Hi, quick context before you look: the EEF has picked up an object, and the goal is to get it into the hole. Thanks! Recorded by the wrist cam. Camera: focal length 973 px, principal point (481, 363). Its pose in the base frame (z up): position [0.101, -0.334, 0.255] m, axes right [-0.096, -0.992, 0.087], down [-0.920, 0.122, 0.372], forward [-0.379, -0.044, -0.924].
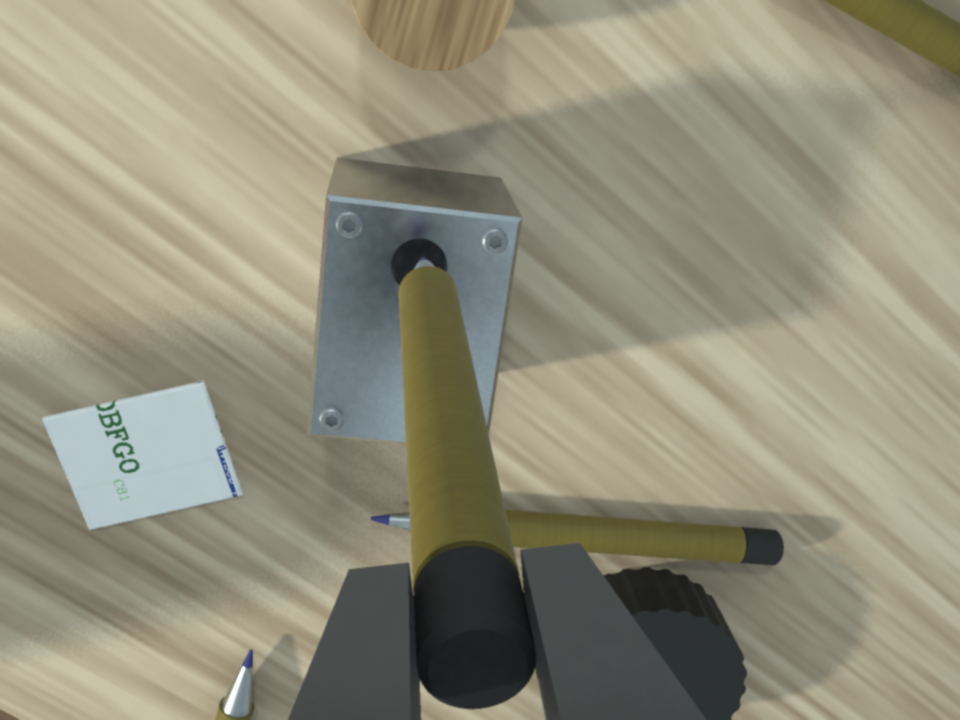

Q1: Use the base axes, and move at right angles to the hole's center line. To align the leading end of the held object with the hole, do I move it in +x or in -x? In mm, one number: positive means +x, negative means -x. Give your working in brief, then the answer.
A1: Move right ≈ -1.0 mm, along [-0.02, -1.00, 0.00]
Move away from the camera ≈ 4.8 mm, along [-1.00, 0.02, 0.00]
x: -1.0 × -0.02 + 4.8 × -1.0 = -4.8 mm
=> -4.8
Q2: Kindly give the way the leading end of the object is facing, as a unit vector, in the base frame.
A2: [0.02, 0.00, -1.00]
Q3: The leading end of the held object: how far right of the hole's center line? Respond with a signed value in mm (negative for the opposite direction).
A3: 1.0
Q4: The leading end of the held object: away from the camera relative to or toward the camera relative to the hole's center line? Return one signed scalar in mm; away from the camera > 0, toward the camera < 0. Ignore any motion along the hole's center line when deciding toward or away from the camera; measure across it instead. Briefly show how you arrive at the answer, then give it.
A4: Leading end at (423, 259), hole at (419, 266)
Gap along the axis ≈ 11.9 mm
Pushed straight in, it lands at (421, 244)
Its miss has a component of 20.9 px toward the camera
Scale that way ≈ 4.4 px/mm
Offset = 20.9 / 4.4 = 4.7 mm
=> -4.7
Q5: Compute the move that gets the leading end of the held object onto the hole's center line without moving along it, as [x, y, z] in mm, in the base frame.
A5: [-4.7, 1.1, 0.0]
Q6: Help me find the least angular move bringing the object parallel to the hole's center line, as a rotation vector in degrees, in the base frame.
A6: [0, 1, 0]
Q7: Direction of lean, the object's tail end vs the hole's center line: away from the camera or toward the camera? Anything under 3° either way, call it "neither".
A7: neither
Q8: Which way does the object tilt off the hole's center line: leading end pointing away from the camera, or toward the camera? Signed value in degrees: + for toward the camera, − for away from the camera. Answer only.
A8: 1
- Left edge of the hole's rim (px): (391, 268)
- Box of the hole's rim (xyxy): [390, 238, 447, 293]
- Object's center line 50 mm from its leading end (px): (435, 350)
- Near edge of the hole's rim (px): (416, 238)
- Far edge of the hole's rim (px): (422, 292)
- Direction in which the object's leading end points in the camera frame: [-0.09, -0.39, 0.92]
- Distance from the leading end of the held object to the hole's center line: 4.9 mm
